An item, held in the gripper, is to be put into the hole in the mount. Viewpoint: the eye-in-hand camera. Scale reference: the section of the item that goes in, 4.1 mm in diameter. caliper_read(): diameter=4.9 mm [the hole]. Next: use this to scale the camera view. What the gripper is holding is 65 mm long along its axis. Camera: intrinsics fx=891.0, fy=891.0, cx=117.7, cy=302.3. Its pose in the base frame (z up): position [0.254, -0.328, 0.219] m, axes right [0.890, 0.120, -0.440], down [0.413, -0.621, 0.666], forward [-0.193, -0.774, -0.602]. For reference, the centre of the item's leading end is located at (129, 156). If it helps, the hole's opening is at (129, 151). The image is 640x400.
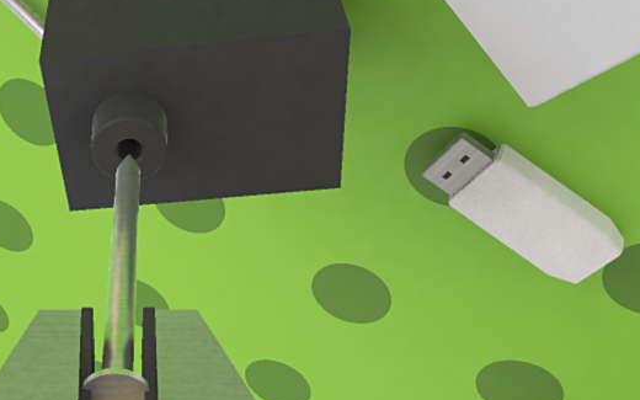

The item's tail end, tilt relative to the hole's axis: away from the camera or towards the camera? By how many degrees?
Towards, 8.3°
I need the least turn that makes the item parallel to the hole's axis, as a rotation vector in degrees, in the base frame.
[7, 2, -4]
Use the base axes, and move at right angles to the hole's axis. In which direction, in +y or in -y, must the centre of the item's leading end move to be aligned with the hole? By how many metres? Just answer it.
-y, 0.0001 m
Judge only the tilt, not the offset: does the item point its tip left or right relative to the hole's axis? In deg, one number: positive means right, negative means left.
1.1
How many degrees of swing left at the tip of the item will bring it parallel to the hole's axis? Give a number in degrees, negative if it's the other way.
1.1
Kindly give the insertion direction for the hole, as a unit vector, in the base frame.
[-0.41, -0.11, -0.90]
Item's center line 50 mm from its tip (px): (119, 324)
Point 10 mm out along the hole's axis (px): (128, 184)
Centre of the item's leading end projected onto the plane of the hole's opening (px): (129, 150)
